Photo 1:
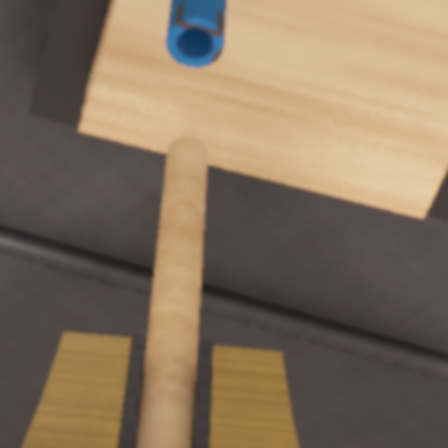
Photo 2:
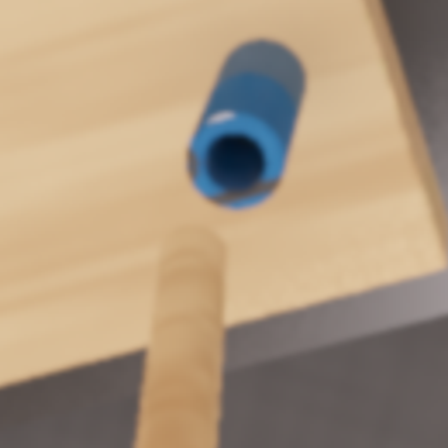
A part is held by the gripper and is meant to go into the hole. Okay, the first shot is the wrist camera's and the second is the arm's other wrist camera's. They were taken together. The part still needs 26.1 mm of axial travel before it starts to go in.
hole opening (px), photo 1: [194, 44]
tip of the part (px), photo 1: [187, 153]
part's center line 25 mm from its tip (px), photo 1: [179, 253]
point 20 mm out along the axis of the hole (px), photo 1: [187, 123]
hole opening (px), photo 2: [234, 163]
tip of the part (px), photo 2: [193, 255]
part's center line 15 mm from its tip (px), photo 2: [185, 351]
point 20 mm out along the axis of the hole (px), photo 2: [209, 235]
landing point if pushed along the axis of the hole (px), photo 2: [228, 159]
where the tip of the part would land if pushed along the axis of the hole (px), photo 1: [196, 48]
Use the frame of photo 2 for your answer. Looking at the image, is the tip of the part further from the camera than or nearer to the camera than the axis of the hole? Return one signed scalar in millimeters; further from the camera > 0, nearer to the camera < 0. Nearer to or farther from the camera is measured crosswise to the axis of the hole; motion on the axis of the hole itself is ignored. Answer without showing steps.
-0.2
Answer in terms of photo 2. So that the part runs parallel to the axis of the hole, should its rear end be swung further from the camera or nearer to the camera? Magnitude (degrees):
6° nearer
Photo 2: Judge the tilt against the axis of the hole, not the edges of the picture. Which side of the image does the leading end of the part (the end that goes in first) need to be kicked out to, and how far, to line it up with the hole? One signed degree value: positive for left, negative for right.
-6°
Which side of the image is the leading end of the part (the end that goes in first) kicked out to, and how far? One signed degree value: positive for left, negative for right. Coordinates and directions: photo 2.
6°
